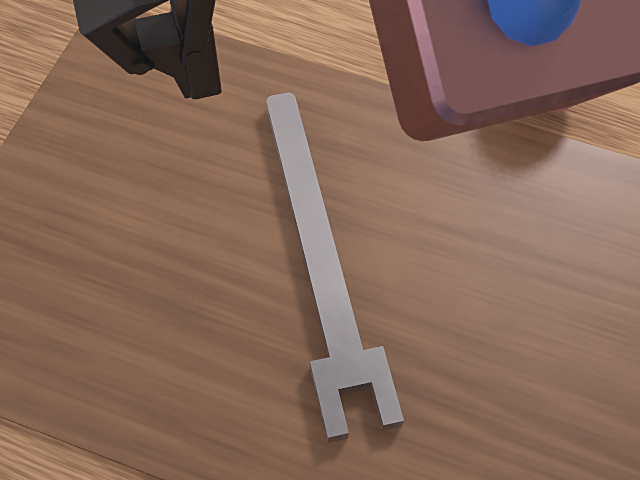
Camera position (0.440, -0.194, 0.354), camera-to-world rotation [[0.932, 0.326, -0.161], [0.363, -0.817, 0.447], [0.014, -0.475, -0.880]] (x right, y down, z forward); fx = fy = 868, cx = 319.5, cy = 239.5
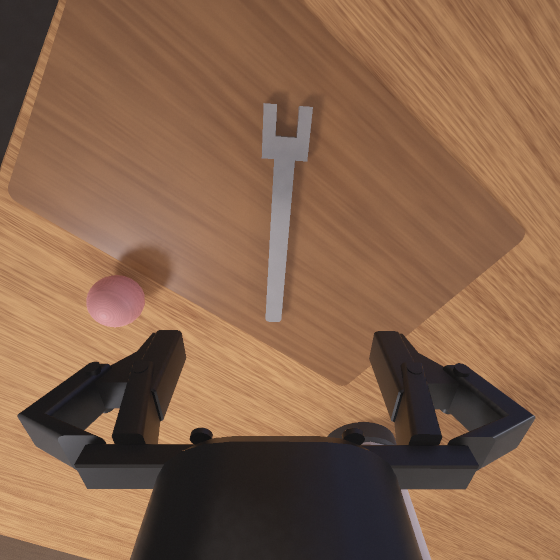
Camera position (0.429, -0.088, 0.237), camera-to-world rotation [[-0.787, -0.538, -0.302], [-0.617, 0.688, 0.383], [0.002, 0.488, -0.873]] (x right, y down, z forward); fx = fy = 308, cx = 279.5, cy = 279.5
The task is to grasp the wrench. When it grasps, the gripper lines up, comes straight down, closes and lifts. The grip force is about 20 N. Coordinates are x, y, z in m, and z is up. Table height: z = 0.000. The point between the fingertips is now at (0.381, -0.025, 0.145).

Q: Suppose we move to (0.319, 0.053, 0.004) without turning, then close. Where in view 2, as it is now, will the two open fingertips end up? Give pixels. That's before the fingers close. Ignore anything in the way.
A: (240, 325) and (316, 325)

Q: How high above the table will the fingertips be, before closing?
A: 0.004 m

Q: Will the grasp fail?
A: Yes

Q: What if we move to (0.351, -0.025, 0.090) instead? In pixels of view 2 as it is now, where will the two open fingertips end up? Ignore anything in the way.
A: (255, 303) and (381, 304)

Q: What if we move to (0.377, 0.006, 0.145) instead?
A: (156, 392) and (324, 393)

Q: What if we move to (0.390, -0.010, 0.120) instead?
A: (165, 318) and (319, 319)

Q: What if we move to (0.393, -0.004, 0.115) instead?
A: (156, 317) and (305, 318)
